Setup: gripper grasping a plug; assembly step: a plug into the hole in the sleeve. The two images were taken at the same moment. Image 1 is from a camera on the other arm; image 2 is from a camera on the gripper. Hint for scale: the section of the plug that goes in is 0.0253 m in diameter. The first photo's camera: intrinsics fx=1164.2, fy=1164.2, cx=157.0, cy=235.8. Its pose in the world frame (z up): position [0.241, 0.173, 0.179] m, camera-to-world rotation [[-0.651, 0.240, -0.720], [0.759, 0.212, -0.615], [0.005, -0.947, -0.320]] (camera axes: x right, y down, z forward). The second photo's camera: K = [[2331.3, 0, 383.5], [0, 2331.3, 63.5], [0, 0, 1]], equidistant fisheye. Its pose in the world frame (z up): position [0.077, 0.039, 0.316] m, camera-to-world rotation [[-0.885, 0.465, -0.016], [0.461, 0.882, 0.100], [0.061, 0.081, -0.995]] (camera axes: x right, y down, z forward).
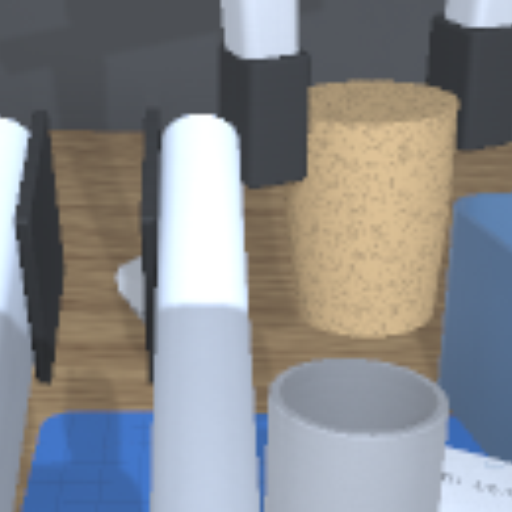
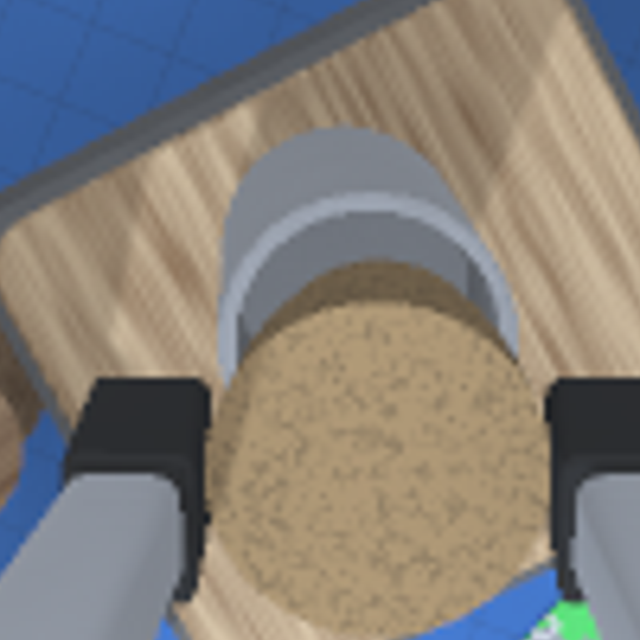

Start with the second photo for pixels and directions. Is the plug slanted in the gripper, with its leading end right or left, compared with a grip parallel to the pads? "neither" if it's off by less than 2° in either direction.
neither

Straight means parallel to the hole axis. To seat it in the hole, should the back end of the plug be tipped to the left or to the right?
right

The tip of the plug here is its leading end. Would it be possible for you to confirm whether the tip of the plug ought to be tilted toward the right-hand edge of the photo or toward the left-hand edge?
It ought to be tilted toward the left-hand edge.
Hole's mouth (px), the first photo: [358, 394]
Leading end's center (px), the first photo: [364, 308]
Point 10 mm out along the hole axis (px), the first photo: [361, 339]
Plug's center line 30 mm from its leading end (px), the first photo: [367, 128]
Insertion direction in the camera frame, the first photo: [-0.01, 0.95, 0.32]
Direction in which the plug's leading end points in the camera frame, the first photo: [0.05, 0.94, 0.35]
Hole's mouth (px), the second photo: [368, 341]
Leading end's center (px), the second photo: [379, 375]
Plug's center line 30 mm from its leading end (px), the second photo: [378, 459]
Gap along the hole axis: 15.4 mm
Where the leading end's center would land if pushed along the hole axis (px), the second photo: [369, 342]
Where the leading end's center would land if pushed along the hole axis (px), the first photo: [358, 394]

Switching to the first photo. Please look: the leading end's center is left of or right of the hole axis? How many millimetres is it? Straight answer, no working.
Right, 0.1 mm
